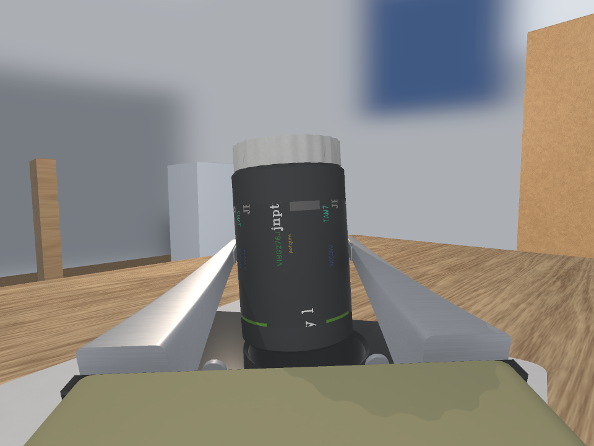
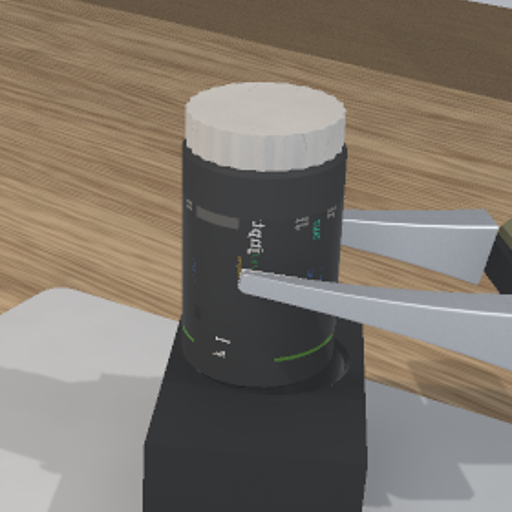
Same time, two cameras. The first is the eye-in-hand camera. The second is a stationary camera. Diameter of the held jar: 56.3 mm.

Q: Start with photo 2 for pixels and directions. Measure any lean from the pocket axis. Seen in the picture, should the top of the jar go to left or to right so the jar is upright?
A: right
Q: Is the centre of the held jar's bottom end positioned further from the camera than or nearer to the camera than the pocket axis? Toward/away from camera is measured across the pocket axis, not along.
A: nearer
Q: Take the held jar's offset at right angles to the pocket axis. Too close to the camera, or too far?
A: Too close.
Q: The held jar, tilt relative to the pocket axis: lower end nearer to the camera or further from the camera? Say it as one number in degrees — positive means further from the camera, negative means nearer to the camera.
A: 3
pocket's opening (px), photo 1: (306, 343)
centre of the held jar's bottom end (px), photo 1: (297, 332)
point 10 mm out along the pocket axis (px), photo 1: (306, 323)
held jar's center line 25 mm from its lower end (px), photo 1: (294, 284)
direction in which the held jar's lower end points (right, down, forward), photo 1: [0.06, 1.00, 0.04]
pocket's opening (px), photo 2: (268, 353)
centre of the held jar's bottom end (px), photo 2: (257, 350)
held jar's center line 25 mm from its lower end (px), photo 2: (259, 291)
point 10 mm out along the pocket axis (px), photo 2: (270, 330)
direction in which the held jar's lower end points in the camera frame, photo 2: [-0.01, 0.87, 0.49]
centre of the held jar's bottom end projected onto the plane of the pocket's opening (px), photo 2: (256, 359)
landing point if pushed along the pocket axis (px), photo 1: (297, 339)
